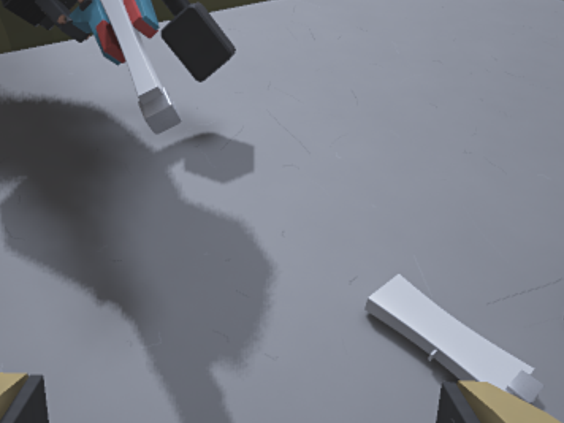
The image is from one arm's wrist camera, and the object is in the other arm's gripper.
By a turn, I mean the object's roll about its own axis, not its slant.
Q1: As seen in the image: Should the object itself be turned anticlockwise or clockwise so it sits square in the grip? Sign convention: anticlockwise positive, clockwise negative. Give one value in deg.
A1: 20
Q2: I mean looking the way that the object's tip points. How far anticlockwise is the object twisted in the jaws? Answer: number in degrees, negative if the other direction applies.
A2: 20
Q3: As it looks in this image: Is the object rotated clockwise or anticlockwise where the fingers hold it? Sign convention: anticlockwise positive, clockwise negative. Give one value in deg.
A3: -20
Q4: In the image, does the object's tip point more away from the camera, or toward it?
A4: toward
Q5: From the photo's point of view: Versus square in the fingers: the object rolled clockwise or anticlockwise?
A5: clockwise
